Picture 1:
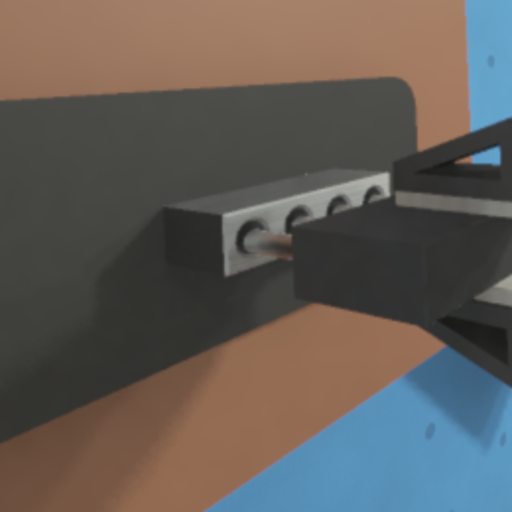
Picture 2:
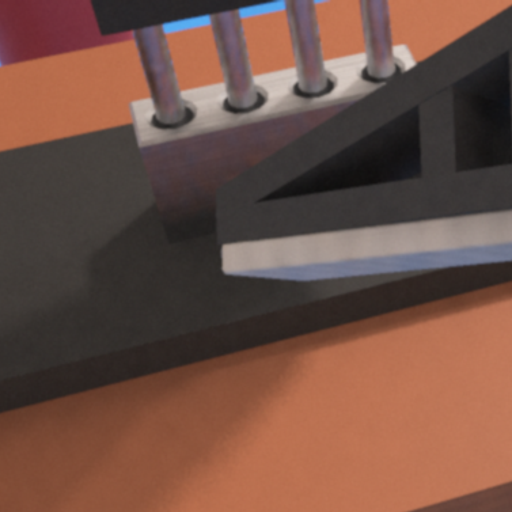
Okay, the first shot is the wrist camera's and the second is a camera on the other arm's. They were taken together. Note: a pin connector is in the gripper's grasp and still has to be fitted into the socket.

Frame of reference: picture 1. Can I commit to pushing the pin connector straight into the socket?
Yes. It's lined up and straight, so guide it straight in.
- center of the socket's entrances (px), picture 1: (320, 217)
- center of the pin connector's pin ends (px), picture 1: (320, 220)
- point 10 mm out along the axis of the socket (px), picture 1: (367, 223)
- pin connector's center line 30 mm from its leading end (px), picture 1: (478, 240)
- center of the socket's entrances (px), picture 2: (278, 90)
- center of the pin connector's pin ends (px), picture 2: (278, 92)
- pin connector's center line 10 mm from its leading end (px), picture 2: (262, 11)
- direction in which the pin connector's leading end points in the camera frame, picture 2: [0.02, 0.65, 0.76]
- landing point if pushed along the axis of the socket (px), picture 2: (278, 93)
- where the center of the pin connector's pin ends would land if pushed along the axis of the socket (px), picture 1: (320, 220)
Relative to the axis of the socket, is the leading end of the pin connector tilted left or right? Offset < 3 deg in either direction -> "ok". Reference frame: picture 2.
ok
